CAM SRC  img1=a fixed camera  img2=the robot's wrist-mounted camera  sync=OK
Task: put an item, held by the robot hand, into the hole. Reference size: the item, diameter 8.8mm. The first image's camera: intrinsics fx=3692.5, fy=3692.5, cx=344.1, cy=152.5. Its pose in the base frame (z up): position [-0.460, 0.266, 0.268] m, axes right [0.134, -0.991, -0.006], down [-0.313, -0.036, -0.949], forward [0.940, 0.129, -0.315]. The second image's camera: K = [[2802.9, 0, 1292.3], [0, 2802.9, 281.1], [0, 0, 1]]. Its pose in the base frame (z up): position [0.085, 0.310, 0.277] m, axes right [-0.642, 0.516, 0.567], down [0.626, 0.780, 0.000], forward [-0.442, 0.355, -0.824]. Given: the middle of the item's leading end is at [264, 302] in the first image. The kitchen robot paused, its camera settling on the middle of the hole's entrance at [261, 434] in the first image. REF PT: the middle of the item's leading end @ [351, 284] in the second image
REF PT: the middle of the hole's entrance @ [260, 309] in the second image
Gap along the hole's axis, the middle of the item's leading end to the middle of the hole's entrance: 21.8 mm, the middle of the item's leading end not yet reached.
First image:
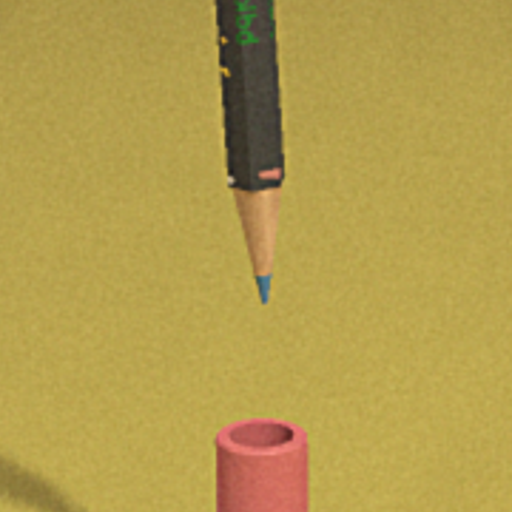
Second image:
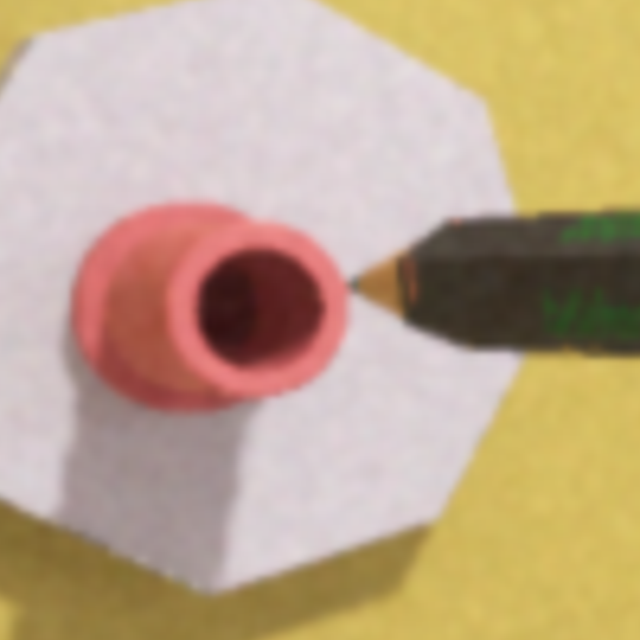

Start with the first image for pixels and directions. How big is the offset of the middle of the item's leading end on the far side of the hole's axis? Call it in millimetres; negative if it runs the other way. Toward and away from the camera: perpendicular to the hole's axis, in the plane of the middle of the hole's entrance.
-1.9
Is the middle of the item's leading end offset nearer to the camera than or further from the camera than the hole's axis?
Nearer
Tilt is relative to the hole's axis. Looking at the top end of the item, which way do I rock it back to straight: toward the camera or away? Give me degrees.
Away from the camera, 2.6°
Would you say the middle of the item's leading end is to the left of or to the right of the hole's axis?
Right
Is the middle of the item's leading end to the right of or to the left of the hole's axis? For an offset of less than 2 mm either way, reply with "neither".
neither
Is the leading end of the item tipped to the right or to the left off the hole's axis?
Right
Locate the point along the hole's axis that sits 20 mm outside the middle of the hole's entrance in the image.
[259, 309]
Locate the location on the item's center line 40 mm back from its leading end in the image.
[247, 45]
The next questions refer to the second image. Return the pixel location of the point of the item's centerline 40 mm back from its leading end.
[592, 284]
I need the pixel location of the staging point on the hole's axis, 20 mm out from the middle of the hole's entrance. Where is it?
[334, 311]
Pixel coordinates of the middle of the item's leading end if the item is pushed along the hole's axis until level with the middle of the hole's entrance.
[269, 284]
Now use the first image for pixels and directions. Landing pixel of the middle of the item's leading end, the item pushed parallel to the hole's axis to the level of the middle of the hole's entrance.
[266, 439]
